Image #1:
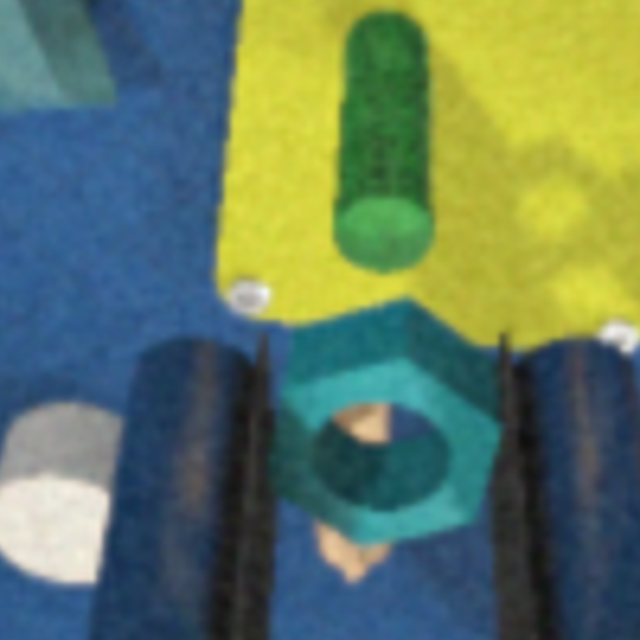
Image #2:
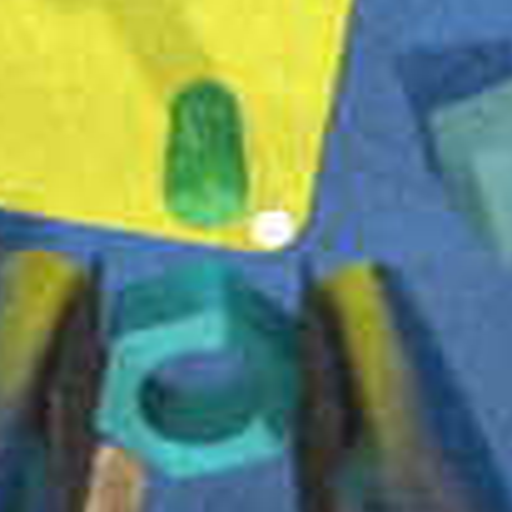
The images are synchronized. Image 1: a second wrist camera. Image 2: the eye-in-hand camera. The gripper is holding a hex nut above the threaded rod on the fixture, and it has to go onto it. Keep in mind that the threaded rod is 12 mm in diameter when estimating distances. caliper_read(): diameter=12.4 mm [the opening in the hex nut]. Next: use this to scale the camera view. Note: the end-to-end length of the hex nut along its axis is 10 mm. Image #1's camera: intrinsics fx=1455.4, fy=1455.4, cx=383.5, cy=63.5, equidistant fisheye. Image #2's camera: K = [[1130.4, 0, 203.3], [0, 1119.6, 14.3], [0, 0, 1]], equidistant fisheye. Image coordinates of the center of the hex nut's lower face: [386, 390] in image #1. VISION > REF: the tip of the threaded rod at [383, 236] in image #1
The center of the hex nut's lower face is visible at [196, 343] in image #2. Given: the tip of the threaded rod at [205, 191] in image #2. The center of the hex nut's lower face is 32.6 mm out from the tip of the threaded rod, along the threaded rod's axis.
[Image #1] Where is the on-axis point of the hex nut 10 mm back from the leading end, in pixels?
[381, 456]
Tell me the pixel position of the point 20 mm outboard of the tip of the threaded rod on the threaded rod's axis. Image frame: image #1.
[381, 354]
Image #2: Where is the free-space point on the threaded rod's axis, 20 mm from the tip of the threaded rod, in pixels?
[205, 244]
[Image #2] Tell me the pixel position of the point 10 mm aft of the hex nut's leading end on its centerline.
[199, 397]
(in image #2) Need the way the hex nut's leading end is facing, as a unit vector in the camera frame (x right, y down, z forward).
[-0.03, -0.29, 0.96]
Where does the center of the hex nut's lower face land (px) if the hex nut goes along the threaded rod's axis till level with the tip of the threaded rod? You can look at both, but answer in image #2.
[198, 238]
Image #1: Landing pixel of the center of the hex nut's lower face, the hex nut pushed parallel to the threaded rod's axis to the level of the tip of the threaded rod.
[389, 188]
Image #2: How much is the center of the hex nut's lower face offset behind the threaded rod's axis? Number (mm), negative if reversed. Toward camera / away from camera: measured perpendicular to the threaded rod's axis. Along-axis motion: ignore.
7
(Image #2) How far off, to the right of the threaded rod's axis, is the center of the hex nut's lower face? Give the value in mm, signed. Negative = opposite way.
-1
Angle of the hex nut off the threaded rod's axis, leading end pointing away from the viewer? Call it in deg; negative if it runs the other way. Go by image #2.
-8
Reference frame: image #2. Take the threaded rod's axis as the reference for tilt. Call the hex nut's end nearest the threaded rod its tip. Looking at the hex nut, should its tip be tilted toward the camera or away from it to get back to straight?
away
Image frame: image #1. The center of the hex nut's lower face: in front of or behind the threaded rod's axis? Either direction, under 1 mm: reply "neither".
in front
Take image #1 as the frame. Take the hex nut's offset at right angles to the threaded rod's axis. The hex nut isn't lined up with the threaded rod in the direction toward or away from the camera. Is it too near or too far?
Too near
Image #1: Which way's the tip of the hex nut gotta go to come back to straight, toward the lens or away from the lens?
Toward
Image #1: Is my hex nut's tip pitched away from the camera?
Yes.
